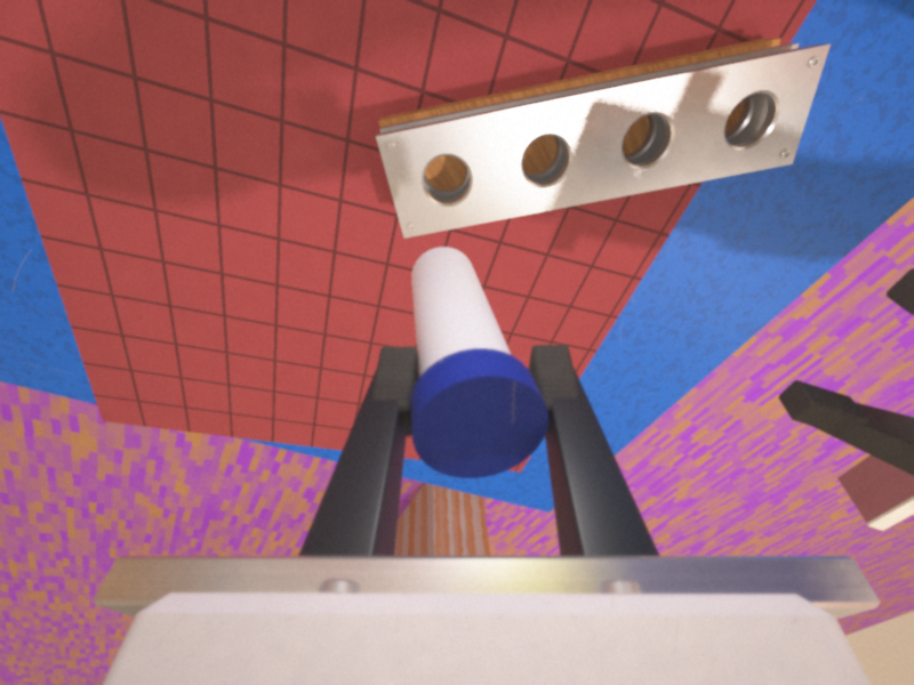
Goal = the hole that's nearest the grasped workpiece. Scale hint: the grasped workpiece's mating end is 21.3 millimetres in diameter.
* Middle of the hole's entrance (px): (447, 181)
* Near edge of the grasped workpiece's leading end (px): (439, 249)
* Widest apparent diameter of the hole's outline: 49 px
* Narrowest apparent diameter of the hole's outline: 47 px
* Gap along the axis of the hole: 77 mm
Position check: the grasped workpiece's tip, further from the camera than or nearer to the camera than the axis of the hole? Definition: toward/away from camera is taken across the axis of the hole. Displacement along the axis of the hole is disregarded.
Further
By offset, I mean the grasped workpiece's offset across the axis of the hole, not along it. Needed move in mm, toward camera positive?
10 mm
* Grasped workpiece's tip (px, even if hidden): (442, 276)
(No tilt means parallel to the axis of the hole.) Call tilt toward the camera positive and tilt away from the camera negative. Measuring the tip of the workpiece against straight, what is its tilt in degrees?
-5°
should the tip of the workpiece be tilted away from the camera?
no
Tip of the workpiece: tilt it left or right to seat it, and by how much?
Right by 4°
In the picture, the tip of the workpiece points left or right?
left
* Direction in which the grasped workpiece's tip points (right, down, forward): [-0.14, -0.52, 0.84]
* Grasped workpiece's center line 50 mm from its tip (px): (462, 357)
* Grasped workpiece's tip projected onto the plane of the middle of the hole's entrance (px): (438, 202)
